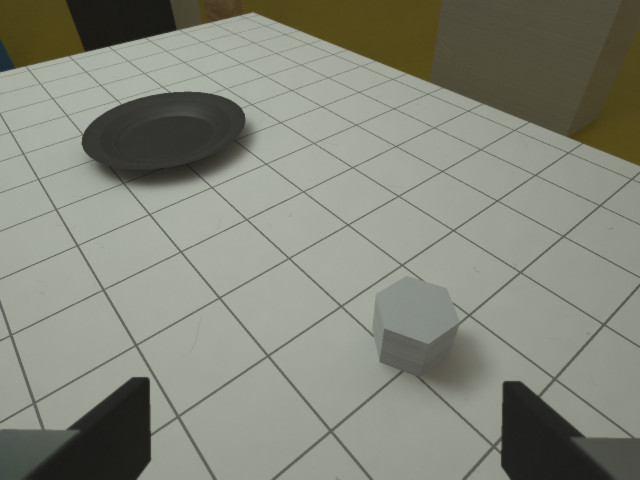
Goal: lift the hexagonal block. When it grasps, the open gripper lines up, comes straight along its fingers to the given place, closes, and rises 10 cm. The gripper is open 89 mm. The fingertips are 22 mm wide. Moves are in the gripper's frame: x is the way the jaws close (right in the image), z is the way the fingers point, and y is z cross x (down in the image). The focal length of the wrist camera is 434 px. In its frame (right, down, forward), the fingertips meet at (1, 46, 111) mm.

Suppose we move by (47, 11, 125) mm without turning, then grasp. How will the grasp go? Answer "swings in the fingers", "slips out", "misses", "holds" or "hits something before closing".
holds
